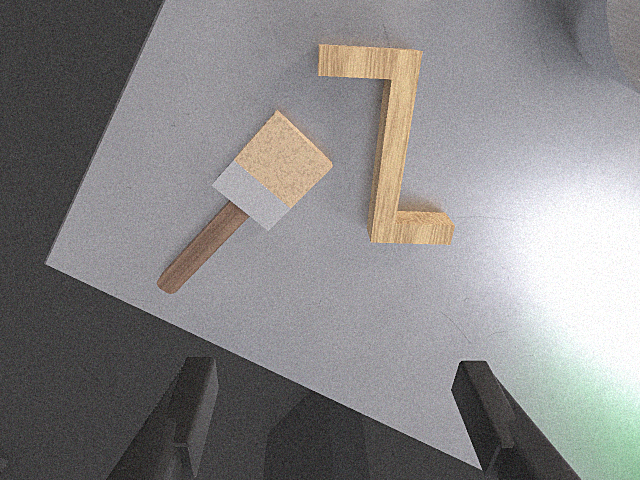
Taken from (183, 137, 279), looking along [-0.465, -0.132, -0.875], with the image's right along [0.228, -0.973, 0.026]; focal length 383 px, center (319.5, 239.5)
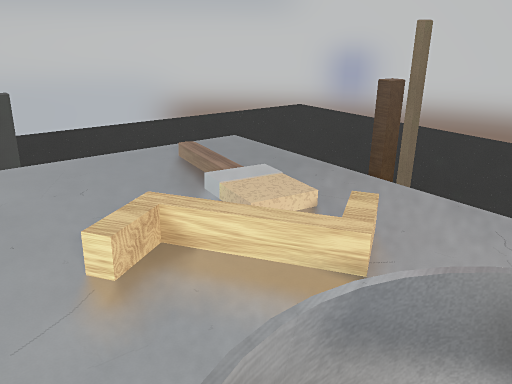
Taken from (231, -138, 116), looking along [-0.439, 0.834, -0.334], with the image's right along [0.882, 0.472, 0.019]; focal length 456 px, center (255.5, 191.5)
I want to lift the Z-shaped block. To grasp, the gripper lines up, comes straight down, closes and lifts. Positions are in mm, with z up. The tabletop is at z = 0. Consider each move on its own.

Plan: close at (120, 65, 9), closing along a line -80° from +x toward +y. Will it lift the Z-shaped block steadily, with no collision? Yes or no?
Yes

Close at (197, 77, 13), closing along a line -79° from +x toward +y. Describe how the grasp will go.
The fingers miss it, and close on air.

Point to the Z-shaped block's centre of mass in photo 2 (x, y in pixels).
(247, 230)

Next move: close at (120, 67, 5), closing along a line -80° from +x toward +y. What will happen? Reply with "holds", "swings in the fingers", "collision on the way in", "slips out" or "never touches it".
holds

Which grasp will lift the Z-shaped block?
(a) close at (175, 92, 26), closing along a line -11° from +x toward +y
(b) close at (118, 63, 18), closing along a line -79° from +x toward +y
(b)

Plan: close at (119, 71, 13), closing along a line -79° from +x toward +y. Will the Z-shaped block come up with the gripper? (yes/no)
yes

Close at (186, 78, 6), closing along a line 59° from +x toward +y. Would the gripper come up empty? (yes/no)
yes

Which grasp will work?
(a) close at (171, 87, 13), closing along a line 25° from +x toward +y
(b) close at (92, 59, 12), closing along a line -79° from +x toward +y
(b)

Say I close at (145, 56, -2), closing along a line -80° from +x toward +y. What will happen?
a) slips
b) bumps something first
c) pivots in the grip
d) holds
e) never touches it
b
